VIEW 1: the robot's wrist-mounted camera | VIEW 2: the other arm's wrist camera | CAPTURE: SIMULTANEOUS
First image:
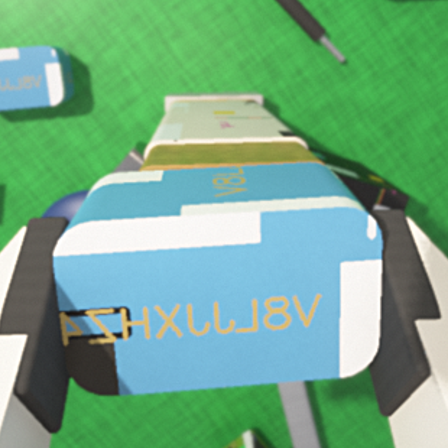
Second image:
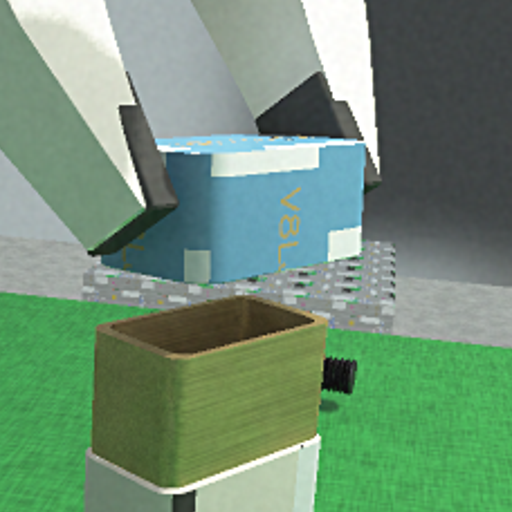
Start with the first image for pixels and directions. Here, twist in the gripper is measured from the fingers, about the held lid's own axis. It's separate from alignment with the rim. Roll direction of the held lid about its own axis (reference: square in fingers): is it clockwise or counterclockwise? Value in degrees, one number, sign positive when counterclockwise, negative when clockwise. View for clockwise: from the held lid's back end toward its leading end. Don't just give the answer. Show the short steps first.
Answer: Across its leading end, its midline runs from (93, 245) to (339, 229)
Square in the fingers, that would run from (92, 240) to (339, 234)
So it's rolled about 2° counterclockwise
So: 2

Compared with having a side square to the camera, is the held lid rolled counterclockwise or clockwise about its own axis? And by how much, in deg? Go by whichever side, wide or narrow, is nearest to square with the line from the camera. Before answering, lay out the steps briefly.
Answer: Across its leading end, its midline runs from (93, 245) to (339, 229)
Square to the camera, that would run from (93, 248) to (339, 226)
So it's rolled about 2° clockwise
So: Clockwise, 2°

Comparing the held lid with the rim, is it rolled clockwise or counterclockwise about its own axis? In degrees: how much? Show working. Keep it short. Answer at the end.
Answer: Across its leading end, its midline runs from (93, 245) to (339, 229)
Matched to the rim, that would run from (93, 242) to (339, 233)
So it's rolled about 2° counterclockwise
So: Counterclockwise, 2°

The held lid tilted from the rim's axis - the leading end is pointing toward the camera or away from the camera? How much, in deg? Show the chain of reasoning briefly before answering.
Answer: If it were straight, the held lid would be seen about 22° from end-on
It's seen about 26° from end-on
Its back end leans 26 - 22 = 4° away from the camera, so its leading end points toward the camera
So: Toward, 4°

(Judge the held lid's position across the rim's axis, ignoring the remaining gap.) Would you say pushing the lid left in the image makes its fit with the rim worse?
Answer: Yes

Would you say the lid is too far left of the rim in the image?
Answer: Yes
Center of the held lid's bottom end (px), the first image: (218, 237)
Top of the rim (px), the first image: (234, 215)
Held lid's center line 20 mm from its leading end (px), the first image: (222, 299)
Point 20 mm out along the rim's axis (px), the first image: (243, 254)
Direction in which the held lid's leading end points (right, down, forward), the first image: [-0.06, -0.20, 0.98]
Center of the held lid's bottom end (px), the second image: (235, 258)
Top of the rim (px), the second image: (215, 323)
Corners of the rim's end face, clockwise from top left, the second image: (87, 326), (246, 292), (335, 320), (176, 361)
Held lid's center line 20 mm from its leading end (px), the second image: (237, 149)
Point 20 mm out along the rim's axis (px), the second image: (223, 217)
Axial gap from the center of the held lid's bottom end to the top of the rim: 11.8 mm
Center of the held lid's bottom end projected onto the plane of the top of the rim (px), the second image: (230, 319)
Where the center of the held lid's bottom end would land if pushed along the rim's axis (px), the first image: (215, 216)
